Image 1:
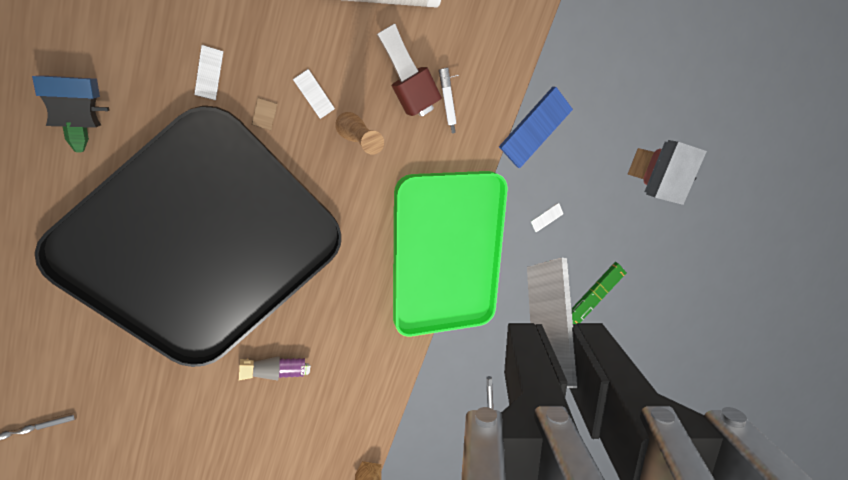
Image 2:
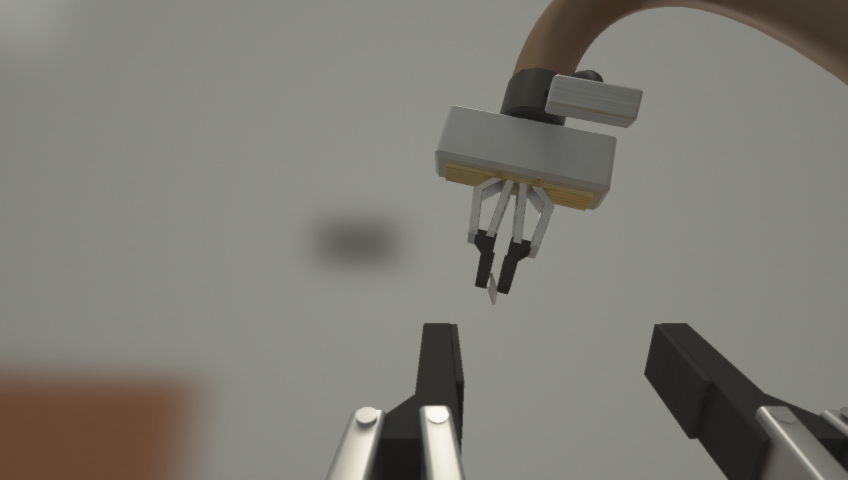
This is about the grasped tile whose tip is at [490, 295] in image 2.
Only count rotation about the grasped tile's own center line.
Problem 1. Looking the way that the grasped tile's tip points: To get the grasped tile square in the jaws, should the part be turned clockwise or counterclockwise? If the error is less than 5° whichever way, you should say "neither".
counterclockwise
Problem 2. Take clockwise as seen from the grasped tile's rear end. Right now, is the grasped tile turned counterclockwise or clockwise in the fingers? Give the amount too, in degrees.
clockwise, 31°
